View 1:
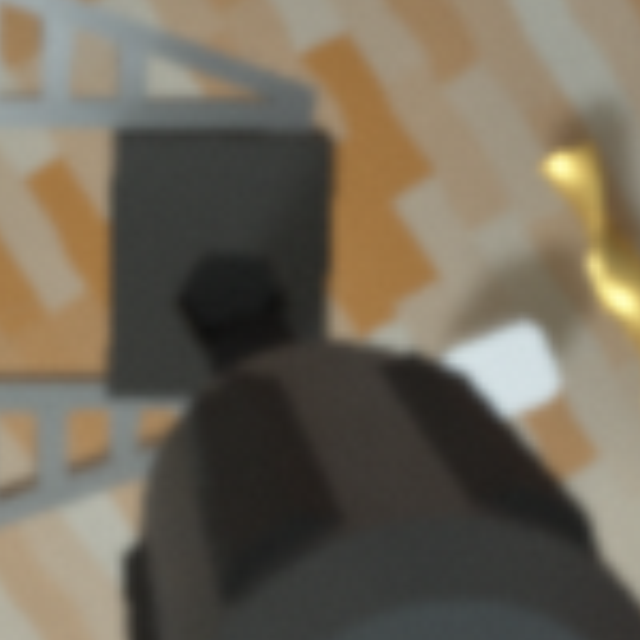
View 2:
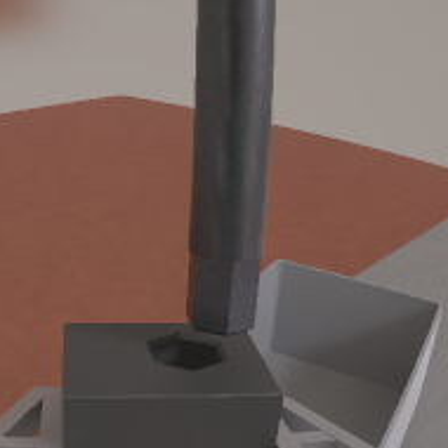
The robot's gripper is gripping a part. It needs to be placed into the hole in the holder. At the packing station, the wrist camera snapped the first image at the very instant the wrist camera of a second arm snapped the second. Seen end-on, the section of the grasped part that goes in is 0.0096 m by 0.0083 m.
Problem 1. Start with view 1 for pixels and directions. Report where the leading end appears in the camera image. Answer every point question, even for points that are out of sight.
(255, 355)

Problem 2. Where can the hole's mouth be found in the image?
(232, 301)

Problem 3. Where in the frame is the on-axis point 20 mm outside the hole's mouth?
(242, 344)

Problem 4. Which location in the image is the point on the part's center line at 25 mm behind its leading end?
(284, 423)

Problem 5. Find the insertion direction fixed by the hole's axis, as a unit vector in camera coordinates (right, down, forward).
[-0.02, -0.26, 0.96]

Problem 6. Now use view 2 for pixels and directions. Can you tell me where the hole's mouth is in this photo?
(185, 350)

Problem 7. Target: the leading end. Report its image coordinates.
(219, 324)

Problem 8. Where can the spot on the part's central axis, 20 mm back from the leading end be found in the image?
(230, 173)

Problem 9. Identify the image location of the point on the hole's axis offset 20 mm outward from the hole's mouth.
(195, 198)

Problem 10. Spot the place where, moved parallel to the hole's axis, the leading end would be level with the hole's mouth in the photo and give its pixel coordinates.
(217, 343)

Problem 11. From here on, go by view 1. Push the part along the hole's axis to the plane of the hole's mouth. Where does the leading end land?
(254, 350)

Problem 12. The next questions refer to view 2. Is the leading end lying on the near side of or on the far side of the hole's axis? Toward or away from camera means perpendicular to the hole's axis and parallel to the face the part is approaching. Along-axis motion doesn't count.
far side

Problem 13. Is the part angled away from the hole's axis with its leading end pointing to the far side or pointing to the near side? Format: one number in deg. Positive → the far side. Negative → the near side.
-2

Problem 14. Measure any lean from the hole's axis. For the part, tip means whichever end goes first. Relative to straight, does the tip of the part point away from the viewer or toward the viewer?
toward

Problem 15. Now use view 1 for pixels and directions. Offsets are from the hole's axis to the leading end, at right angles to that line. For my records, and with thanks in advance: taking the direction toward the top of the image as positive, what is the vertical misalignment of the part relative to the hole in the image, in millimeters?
-4.8 mm

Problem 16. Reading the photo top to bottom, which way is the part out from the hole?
Toward the bottom
